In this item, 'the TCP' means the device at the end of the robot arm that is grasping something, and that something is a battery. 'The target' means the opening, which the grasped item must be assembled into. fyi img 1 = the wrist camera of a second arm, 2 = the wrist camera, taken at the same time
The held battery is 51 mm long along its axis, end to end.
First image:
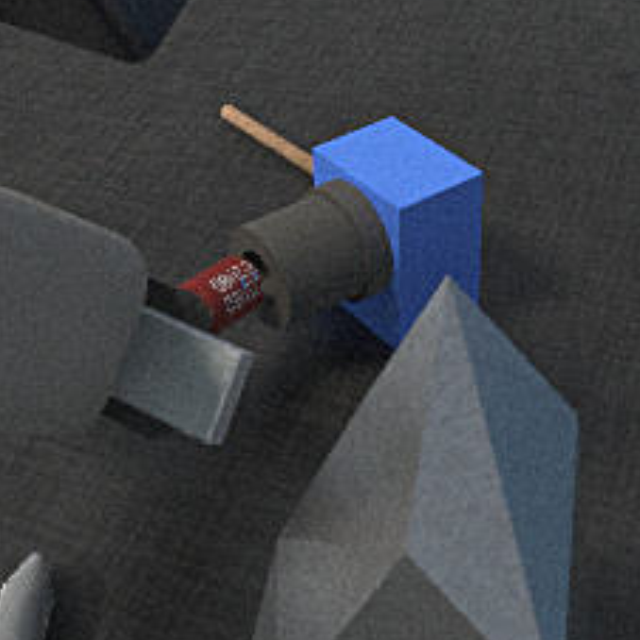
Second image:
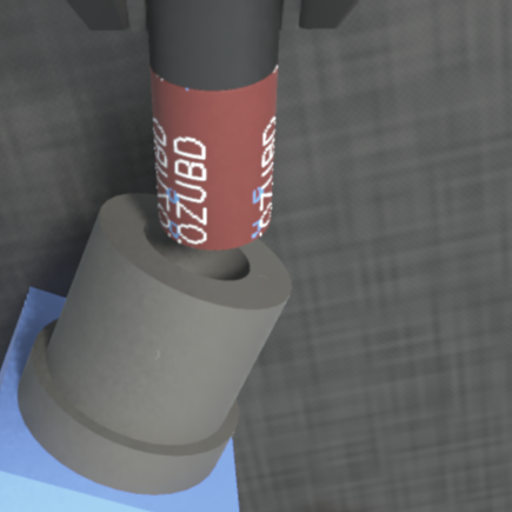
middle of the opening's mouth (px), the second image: [197, 247]
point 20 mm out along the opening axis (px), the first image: [189, 309]

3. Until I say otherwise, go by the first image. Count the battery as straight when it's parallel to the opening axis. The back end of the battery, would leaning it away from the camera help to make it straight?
Yes

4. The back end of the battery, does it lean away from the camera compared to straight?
No
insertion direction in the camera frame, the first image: [0.86, -0.32, 0.39]
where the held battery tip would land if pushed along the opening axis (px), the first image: [257, 275]
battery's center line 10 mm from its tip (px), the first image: [216, 298]
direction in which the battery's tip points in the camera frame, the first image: [0.60, -0.25, 0.76]
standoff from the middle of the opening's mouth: 5.2 mm
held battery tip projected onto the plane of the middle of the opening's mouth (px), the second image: [199, 250]
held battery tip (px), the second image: [214, 217]
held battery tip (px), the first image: [240, 283]
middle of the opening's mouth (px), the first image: [258, 278]

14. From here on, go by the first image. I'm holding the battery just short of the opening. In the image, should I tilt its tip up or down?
Down

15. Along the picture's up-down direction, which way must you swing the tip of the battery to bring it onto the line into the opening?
Downward
